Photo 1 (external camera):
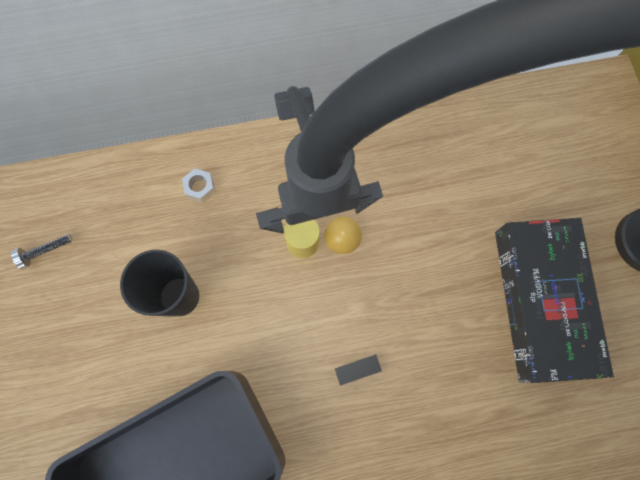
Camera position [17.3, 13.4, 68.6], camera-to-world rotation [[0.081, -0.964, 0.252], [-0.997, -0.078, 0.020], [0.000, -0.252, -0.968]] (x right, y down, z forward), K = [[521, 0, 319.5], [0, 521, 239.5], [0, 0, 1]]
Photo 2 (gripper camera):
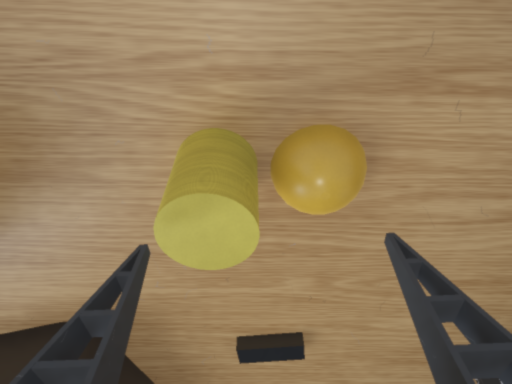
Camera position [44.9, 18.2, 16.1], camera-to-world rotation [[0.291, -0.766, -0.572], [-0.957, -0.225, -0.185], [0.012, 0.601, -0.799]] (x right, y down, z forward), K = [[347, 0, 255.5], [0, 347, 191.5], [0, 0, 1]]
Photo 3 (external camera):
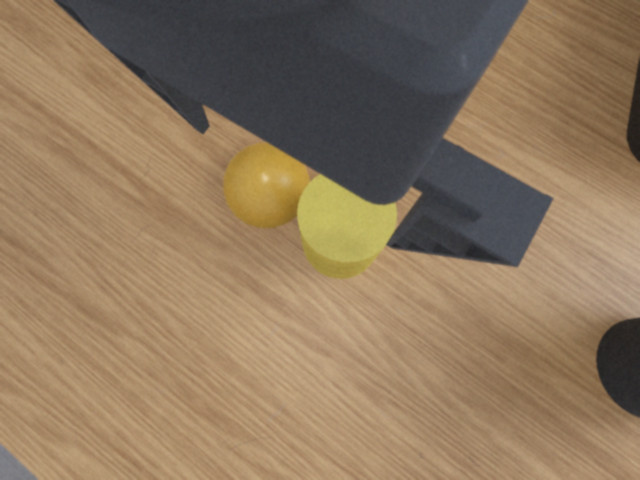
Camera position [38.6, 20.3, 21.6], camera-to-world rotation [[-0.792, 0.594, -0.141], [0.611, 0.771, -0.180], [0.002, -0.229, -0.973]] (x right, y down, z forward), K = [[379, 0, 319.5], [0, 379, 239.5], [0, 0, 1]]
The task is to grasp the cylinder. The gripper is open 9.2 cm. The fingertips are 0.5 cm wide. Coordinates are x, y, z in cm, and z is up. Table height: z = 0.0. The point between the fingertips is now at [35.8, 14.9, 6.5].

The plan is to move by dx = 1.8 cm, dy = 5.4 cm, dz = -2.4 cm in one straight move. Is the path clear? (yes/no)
yes
